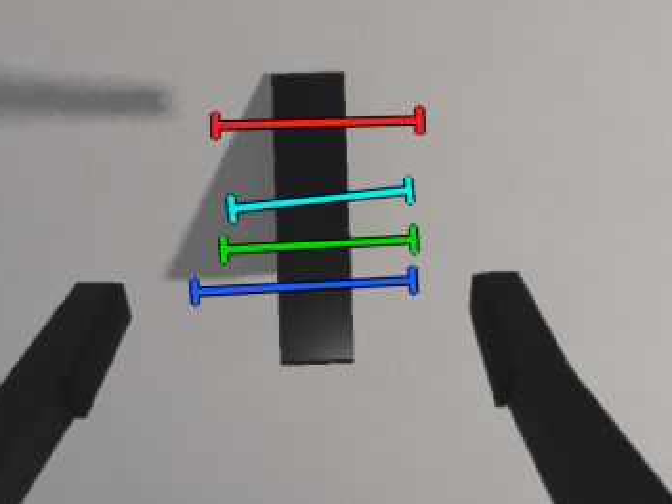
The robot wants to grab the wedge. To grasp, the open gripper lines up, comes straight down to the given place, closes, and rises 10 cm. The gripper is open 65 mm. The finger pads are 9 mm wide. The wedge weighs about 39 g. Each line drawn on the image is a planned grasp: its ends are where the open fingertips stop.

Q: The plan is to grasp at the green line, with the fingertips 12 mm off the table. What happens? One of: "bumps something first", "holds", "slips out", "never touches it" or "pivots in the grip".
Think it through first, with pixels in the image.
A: Open fingertips: (223, 249) and (413, 239)
Way in: clear.
The fingers overlap it by 24 mm from their tips.
Width at the pads: 22 mm
Once gripped, the pads press on it head-on.
Weight: about 39 g
Center of mass: (315, 231), 7 mm horizontally from the middle of where it's gripped
The pads can hold that.
Answer: holds
